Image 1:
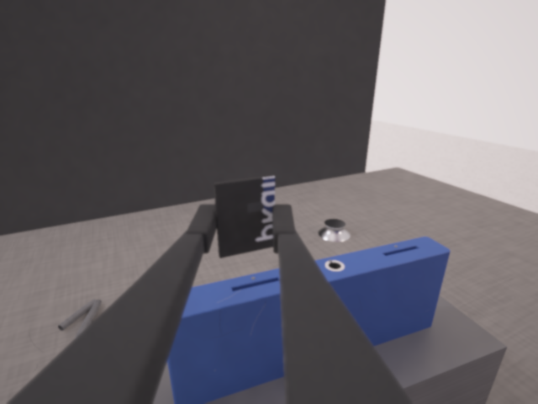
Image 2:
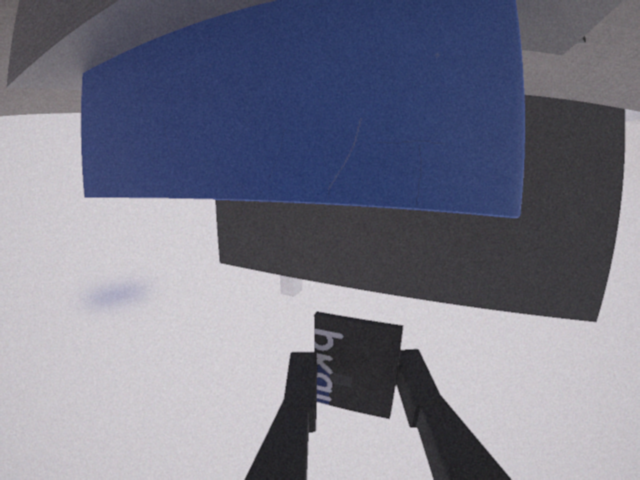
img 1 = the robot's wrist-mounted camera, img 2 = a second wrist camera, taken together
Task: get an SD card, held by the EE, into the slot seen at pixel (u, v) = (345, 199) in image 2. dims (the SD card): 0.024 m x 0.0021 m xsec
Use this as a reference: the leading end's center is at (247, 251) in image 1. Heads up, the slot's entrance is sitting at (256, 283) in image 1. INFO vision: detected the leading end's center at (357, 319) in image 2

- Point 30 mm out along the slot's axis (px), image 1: (255, 230)
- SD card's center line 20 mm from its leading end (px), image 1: (245, 208)
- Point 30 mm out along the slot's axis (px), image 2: (343, 297)
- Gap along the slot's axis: 28.9 mm
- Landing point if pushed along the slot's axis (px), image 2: (361, 208)
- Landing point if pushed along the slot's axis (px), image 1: (248, 306)
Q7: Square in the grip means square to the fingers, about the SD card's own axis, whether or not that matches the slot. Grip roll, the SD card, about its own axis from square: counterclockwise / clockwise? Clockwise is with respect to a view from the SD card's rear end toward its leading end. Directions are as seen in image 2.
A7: Counterclockwise
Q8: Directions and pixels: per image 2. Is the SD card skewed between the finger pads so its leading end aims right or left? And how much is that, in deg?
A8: 0 deg
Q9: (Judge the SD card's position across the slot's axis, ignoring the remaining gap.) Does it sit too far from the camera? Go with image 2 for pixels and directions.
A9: No.
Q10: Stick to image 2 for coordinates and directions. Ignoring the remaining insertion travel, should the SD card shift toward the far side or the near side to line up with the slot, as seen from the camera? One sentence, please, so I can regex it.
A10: It should shift toward the far side.
